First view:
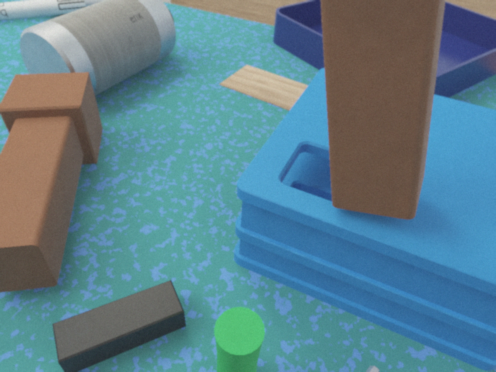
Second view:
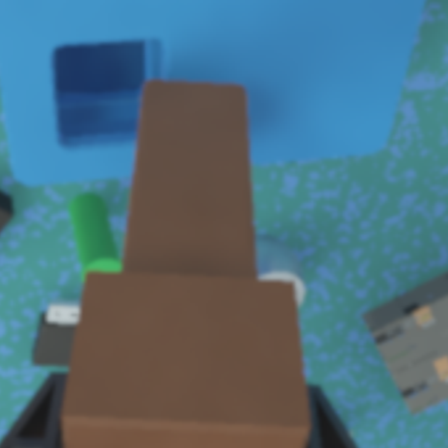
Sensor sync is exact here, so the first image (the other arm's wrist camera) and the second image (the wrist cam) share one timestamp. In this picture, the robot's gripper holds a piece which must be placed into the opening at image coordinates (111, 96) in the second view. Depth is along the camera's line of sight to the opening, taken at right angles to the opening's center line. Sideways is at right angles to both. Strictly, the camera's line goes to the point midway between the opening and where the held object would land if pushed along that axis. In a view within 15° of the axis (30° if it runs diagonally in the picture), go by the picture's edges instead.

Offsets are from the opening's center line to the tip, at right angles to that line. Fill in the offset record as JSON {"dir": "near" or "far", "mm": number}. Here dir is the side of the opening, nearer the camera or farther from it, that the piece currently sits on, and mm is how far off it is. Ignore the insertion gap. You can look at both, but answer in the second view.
{"dir": "far", "mm": 14}

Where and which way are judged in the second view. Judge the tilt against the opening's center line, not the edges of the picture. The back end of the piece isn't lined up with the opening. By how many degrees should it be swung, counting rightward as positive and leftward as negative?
+13°

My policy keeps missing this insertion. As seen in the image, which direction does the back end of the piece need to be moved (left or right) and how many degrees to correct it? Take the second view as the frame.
Right, 13 degrees

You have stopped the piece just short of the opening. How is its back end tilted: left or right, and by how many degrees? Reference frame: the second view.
Left, 13°

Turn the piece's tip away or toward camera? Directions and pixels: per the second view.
toward

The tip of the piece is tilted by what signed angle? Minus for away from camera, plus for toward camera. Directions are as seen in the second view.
-5°

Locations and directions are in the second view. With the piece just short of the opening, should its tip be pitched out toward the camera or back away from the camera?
Out toward the camera

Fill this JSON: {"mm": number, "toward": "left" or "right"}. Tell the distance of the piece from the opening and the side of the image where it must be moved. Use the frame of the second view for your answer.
{"mm": 17, "toward": "left"}
